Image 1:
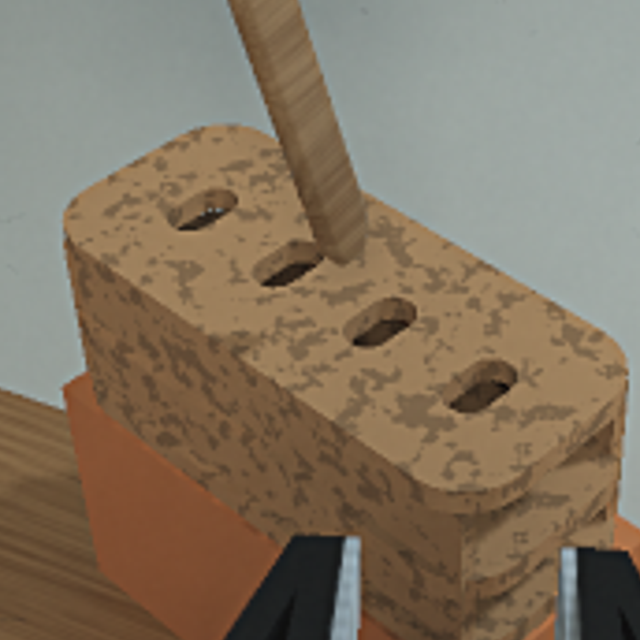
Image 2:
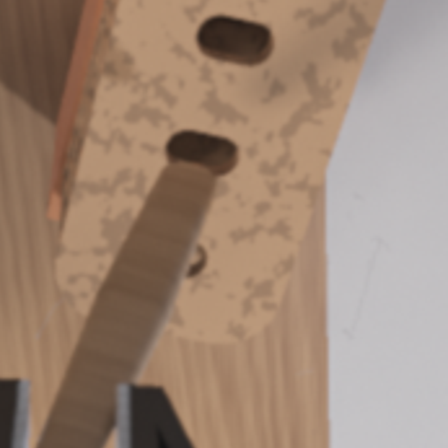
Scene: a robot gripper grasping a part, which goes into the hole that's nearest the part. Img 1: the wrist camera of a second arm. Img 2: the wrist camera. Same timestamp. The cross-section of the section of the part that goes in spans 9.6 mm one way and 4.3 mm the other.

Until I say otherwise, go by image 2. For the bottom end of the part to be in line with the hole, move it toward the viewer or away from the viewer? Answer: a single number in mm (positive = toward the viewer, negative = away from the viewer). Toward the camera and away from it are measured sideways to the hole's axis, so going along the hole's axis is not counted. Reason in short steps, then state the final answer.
Image 2: leading end at [193, 172], hole at [202, 153]
Image 1: leading end at [350, 252], hole at [380, 322]
Let g be the gap along the axis, d the offset away from image 2's camera, and s the offset to the right in image 2
s ≈ -2.0 mm
In image 2 it looks 2.8 mm out along the axis: 0.41 g + 0.91 d + 0.01 s = 2.8
In image 1 it looks 10.6 mm out along the axis: 0.74 g - 0.26 d + 0.62 s = 10.6
Solving: g = 14.8 mm, d = -3.5 mm
Final answer: -3.5

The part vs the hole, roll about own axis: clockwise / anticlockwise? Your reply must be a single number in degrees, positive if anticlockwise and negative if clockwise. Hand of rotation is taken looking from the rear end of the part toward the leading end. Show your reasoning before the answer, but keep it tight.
Across its leading end, its midline runs from [175, 167] to [210, 177]
Matched to the hole, that would run from [176, 167] to [210, 177]
So it's rolled about 1° anticlockwise
Final answer: 1

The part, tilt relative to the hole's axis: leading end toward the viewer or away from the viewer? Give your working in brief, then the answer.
Leading end at [193, 172]
50 mm back along its center line: [134, 302]
If it were straight, that would be at [218, 339]
The difference has a component of 43.3 px toward the viewer
At about 6.83 px/mm, that's 43.3 / 6.83 = 6.3 mm
Its rear end leans asin(6.3 / 50) = 7° that way, so its leading end points away from the viewer
Final answer: Away

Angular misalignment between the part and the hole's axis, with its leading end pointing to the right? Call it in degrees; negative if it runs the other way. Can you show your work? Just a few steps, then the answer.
Leading end at [193, 172]
50 mm back along its center line: [134, 302]
If it were straight, that would be at [218, 339]
The difference has a component of 76.0 px to the left
At about 8.01 px/mm, that's 76.0 / 8.01 = 9.5 mm
Its rear end leans asin(9.5 / 50) = 11° that way, so its leading end points to the right
Final answer: 11

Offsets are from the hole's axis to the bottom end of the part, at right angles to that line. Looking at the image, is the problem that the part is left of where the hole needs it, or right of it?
It's left of it.
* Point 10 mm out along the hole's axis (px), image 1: [378, 273]
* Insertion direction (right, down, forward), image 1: [0.01, 0.76, 0.65]
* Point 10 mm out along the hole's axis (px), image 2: [206, 177]
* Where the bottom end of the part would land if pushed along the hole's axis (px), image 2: [187, 136]
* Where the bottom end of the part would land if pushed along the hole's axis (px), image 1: [354, 325]
